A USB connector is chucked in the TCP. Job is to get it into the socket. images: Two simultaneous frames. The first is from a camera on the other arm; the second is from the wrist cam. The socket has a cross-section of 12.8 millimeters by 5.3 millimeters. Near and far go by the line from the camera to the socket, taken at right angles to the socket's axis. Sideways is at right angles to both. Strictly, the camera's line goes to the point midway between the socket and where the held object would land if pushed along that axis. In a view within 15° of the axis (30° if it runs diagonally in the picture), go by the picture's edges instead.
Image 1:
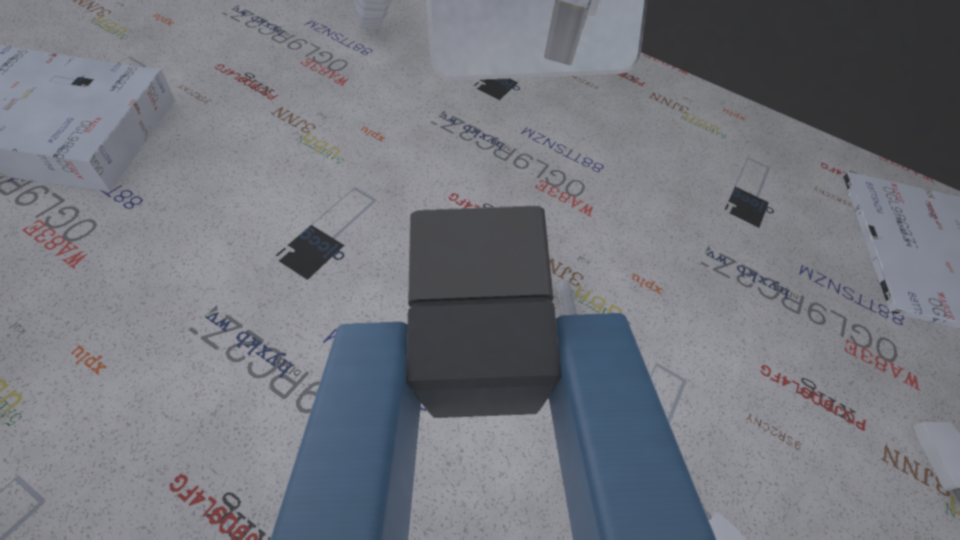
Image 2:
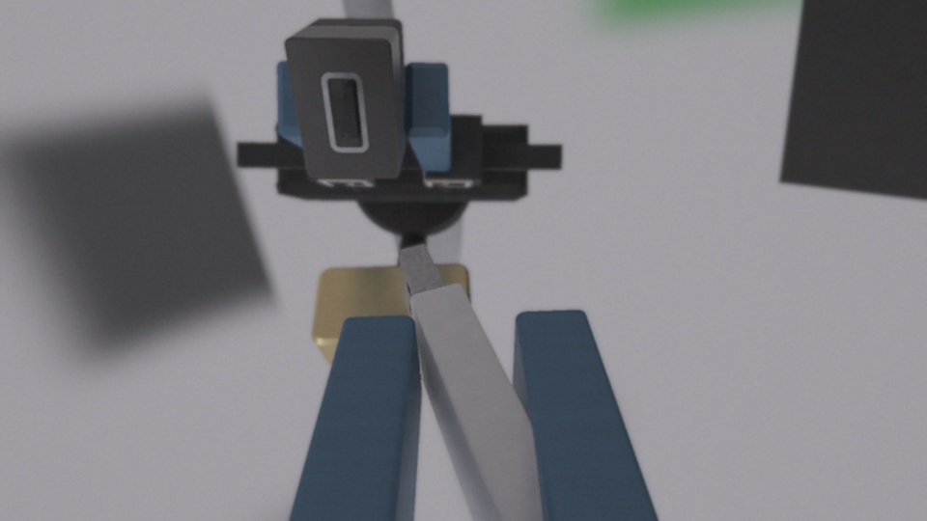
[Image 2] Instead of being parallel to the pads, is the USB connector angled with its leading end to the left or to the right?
Left

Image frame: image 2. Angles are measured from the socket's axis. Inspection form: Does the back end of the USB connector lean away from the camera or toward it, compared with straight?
The back end leans 3° away from the camera.

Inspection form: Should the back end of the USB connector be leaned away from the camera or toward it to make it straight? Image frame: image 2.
The back end should be leaned 3° toward the camera.
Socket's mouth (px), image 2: (345, 114)
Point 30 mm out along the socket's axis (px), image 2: (304, 184)
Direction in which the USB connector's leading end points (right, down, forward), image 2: [-0.35, -0.66, 0.66]
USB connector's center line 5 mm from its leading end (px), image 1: (572, 8)
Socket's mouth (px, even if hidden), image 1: (478, 248)

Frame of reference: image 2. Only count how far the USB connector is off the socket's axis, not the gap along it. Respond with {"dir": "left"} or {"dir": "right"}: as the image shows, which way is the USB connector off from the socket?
{"dir": "right"}

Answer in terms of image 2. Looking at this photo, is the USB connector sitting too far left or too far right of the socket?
It's sitting too far right.
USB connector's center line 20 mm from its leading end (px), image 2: (455, 370)

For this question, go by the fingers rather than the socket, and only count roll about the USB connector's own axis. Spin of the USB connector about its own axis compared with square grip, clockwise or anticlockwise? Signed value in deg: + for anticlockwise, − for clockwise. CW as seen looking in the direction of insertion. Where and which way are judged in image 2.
-2
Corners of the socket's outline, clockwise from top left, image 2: (326, 78), (356, 78), (363, 147), (336, 147)
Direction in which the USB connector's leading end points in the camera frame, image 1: [-0.31, 0.93, -0.22]

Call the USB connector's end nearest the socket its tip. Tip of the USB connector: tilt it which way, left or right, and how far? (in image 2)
22° to the right

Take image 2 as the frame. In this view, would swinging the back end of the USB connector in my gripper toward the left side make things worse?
No
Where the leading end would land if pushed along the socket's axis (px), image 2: (421, 203)
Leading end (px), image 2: (413, 272)
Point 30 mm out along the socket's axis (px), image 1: (473, 101)

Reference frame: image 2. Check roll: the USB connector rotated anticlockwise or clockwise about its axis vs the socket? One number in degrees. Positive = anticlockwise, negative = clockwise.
2

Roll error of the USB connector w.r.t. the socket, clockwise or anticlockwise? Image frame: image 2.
Anticlockwise

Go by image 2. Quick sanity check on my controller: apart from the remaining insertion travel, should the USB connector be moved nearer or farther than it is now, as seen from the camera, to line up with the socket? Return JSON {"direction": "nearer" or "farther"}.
{"direction": "nearer"}

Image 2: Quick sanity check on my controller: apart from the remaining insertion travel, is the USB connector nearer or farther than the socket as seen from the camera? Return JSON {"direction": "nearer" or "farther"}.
{"direction": "farther"}
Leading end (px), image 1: (563, 36)
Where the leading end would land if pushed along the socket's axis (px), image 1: (583, 178)
